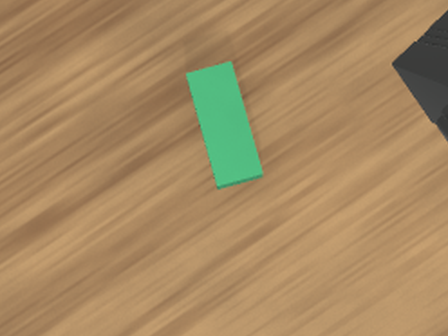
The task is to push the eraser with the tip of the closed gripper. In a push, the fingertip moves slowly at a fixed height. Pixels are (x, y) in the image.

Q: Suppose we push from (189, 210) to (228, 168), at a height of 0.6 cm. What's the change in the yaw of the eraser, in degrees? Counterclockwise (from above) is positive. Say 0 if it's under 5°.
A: 28
